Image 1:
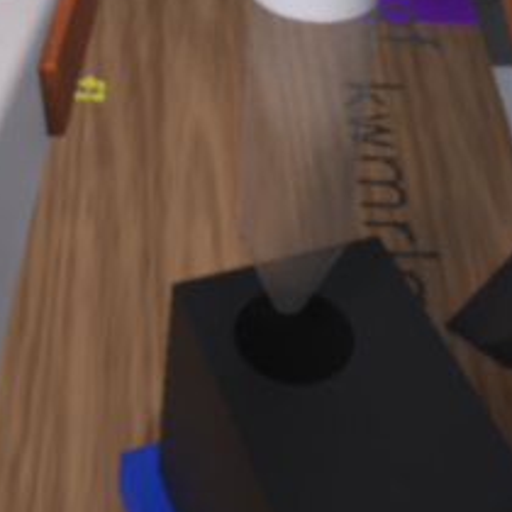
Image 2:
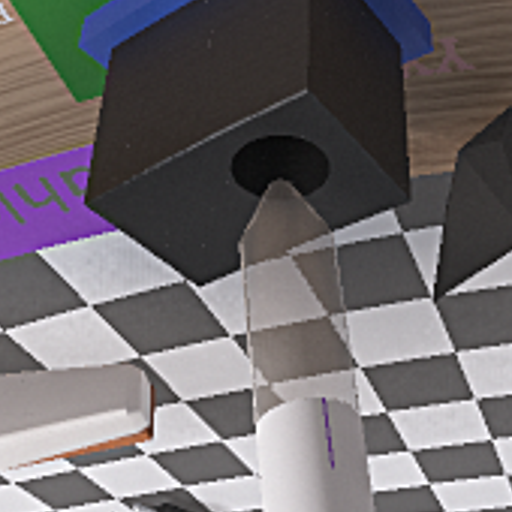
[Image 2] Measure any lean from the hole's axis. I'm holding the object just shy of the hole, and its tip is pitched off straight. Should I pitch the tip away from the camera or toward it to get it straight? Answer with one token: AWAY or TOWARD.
TOWARD
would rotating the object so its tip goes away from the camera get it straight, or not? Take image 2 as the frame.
no
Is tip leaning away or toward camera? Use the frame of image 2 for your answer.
away
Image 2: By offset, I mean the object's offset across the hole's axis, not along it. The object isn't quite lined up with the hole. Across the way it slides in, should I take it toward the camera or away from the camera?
away
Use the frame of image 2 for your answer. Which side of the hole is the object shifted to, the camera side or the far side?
The camera side, 1.8 mm.
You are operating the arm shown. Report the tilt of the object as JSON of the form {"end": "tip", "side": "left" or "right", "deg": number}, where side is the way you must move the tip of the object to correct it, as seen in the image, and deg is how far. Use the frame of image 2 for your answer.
{"end": "tip", "side": "right", "deg": 6}
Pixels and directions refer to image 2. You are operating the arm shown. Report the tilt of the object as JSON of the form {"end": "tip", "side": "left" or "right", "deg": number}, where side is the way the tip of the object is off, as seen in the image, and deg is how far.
{"end": "tip", "side": "left", "deg": 6}
